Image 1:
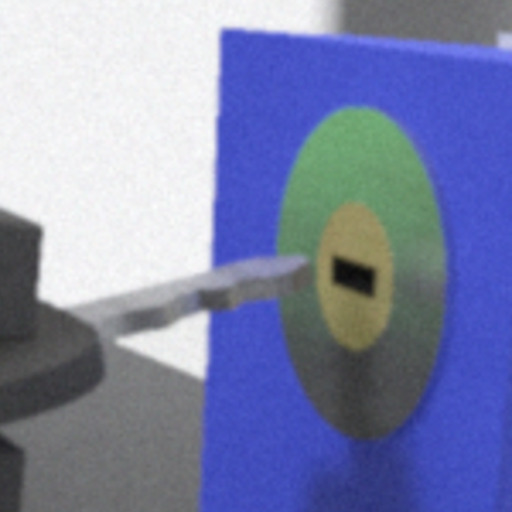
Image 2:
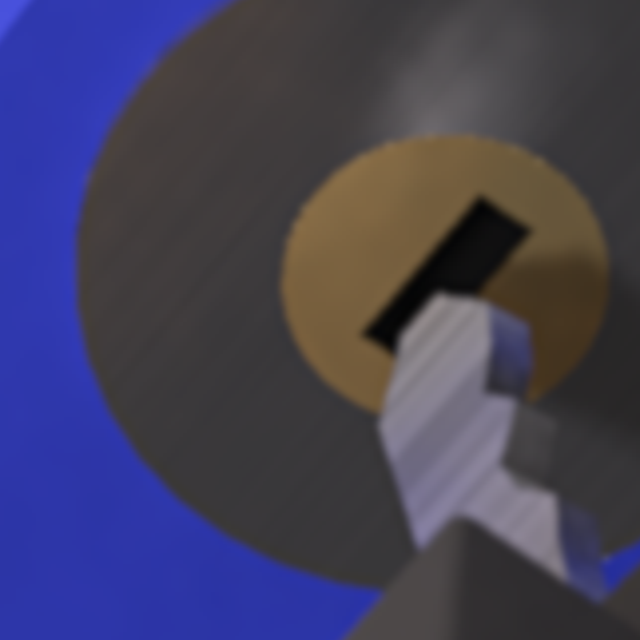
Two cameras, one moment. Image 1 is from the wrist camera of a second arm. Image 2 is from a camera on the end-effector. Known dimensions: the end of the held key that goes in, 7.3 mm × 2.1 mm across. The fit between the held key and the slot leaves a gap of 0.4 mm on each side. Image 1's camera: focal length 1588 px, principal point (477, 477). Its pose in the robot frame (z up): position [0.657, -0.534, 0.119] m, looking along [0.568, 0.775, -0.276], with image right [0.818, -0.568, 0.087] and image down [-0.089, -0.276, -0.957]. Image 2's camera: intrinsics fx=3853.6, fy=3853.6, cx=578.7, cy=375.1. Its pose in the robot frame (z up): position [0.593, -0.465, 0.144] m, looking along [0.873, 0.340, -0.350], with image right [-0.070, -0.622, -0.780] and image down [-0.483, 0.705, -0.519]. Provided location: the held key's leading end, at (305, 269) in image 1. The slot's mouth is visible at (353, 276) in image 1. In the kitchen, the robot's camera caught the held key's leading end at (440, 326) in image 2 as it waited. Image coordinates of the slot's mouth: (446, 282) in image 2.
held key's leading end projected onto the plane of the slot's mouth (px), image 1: (356, 268)
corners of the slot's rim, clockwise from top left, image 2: (479, 191), (535, 230), (414, 370), (358, 334)
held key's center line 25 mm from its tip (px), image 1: (35, 340)
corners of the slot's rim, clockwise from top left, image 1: (332, 253), (377, 268), (375, 300), (330, 283)
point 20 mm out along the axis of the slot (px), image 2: (468, 538)
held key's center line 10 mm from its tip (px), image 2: (496, 481)
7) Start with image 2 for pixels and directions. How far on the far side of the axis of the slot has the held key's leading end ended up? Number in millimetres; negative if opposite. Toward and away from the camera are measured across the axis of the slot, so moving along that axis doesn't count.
-0.8
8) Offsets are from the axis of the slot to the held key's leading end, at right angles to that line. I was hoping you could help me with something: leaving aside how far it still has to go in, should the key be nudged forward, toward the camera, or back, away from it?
back
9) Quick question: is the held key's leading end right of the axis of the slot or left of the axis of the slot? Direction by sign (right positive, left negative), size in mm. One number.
-0.4
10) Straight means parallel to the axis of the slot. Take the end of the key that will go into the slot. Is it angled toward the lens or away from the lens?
Toward the lens
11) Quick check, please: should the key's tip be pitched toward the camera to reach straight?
No
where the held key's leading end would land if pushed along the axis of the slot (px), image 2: (435, 265)
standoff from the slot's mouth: 5.2 mm
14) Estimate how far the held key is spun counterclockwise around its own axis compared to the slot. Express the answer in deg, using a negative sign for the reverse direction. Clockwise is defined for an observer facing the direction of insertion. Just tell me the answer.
0.0
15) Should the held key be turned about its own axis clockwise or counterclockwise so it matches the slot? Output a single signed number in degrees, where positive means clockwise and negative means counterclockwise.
0.0
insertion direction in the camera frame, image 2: [-0.07, -0.48, 0.87]
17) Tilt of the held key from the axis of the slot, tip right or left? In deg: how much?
left, 9.1 degrees
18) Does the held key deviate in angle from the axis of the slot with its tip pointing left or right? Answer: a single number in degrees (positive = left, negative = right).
9.1
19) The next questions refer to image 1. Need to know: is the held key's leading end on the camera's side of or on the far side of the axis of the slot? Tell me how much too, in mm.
camera's side, 0.5 mm
